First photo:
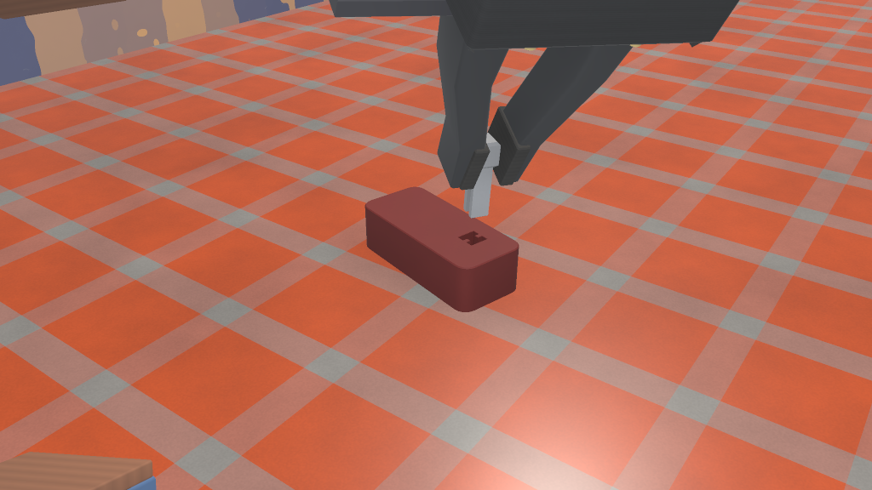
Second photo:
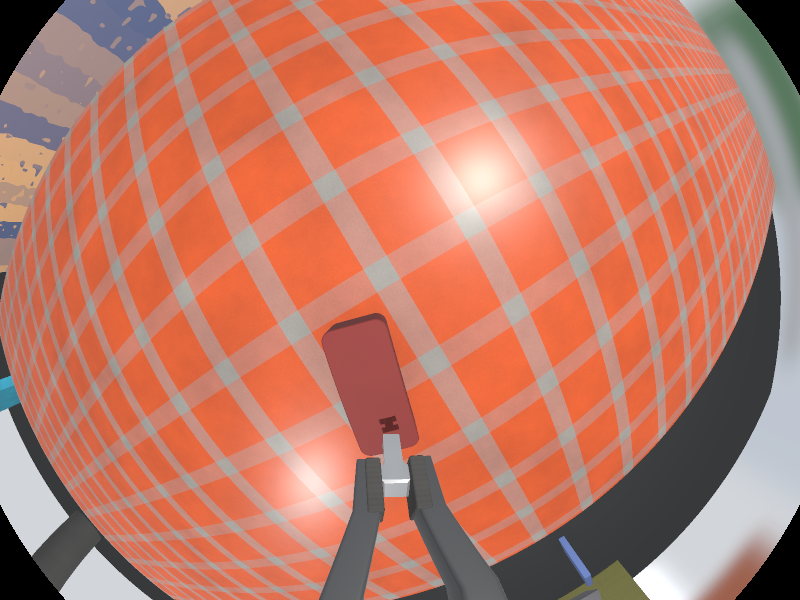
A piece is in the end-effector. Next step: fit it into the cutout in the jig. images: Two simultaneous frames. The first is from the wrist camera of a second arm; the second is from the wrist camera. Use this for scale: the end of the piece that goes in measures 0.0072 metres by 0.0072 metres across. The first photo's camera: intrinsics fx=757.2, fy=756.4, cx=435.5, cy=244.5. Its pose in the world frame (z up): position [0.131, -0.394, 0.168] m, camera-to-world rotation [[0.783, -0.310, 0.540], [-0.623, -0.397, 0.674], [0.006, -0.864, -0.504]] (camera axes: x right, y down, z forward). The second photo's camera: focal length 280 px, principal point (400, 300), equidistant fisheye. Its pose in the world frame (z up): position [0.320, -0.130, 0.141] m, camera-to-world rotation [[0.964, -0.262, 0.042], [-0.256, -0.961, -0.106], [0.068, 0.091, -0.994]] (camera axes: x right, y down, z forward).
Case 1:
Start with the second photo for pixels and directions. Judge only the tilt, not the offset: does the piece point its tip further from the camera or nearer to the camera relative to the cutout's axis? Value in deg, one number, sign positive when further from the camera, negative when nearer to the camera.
-4
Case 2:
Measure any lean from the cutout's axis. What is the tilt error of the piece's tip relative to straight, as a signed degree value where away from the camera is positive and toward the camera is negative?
-4°
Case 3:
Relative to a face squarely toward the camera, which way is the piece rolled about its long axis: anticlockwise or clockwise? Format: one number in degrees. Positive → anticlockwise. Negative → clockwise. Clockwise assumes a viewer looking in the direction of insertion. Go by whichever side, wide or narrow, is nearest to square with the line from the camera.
-6
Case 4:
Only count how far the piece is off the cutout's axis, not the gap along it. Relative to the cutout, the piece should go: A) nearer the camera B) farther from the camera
A
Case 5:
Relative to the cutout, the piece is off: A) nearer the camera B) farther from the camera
B
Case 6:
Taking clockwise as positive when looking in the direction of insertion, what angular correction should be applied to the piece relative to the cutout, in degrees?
-17°
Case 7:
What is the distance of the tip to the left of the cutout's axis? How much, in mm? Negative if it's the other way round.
-0.3
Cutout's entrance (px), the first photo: (472, 237)
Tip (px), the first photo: (475, 212)
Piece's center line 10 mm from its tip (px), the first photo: (477, 190)
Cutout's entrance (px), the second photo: (389, 424)
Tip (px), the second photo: (390, 439)
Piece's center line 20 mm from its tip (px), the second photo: (393, 469)
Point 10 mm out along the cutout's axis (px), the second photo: (389, 435)
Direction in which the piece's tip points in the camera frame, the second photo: [-0.08, -0.17, 0.98]
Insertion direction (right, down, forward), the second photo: [-0.07, -0.09, 0.99]
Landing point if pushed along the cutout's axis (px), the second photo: (389, 426)
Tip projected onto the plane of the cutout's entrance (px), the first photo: (474, 239)
